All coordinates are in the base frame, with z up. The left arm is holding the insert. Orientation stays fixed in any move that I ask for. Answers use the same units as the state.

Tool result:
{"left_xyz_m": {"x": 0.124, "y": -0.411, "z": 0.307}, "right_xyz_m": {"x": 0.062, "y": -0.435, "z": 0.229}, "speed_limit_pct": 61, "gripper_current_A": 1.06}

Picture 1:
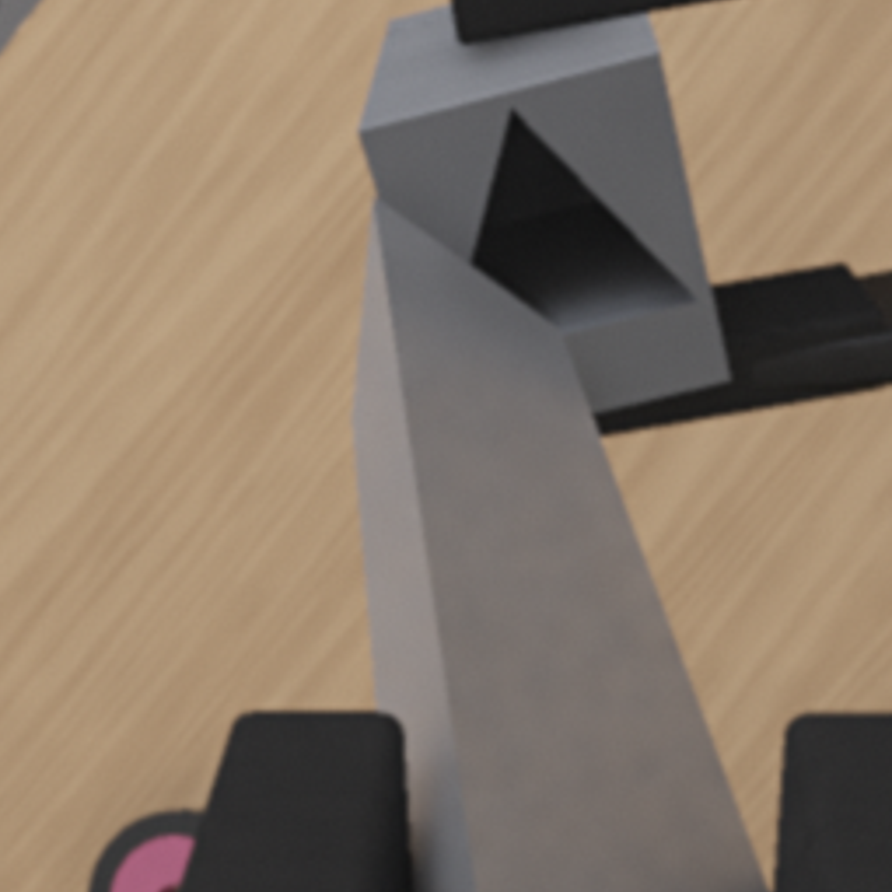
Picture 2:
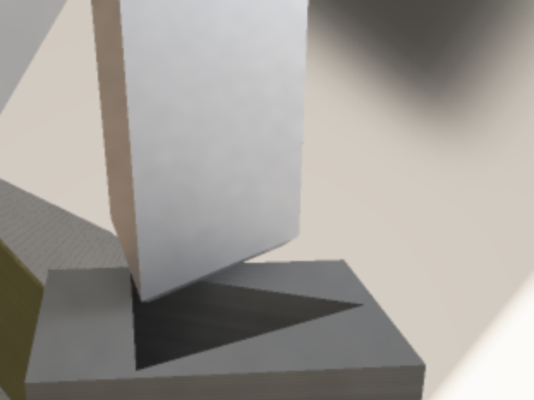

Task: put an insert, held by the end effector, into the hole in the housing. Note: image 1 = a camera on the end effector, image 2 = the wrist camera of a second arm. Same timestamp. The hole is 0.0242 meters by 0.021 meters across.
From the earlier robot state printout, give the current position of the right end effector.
{"x": 0.062, "y": -0.435, "z": 0.229}
